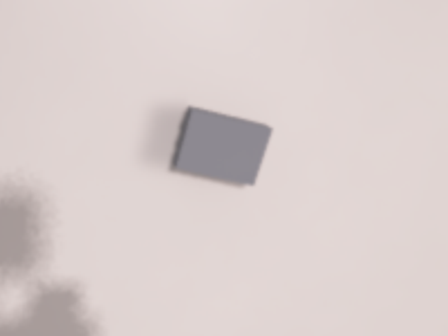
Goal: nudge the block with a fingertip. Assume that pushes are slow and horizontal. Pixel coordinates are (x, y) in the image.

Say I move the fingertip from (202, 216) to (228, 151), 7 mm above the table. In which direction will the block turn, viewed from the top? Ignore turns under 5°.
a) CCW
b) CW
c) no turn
a
